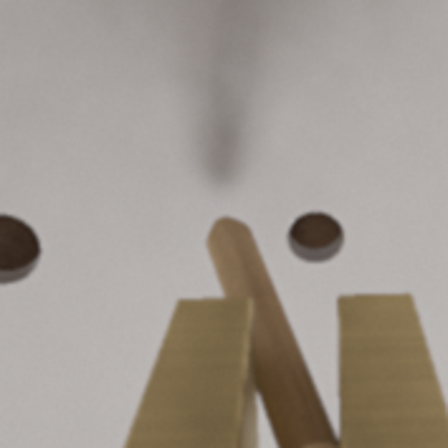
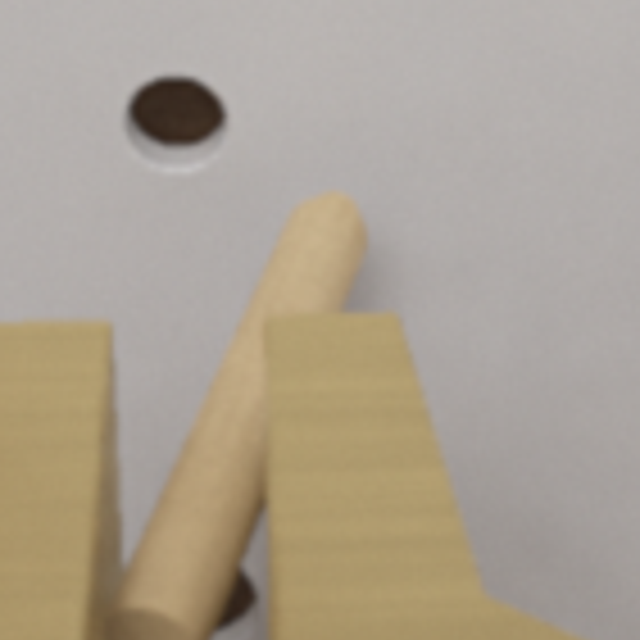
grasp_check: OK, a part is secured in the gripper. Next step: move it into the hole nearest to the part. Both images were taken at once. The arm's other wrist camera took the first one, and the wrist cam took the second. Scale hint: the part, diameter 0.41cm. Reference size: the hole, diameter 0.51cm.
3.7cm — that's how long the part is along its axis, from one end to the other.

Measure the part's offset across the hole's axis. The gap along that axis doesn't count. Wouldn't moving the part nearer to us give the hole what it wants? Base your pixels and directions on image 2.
Yes

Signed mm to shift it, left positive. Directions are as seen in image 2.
8.2 mm

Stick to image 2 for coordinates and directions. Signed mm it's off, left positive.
-8.2 mm

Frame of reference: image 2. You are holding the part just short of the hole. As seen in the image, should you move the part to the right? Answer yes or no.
No

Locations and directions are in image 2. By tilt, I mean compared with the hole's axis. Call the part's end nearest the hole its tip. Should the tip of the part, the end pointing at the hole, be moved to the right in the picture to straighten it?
No
